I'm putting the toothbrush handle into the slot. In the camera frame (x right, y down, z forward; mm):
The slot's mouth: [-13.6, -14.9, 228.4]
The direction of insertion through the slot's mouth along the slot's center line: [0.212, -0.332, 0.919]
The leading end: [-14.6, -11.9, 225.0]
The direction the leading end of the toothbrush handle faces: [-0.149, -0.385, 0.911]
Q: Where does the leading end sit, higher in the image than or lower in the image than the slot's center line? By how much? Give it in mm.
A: 2 mm lower
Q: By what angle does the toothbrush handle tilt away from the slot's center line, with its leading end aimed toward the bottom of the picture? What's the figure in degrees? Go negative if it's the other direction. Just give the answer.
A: -3
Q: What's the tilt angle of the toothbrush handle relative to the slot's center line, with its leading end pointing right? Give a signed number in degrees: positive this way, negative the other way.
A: -21
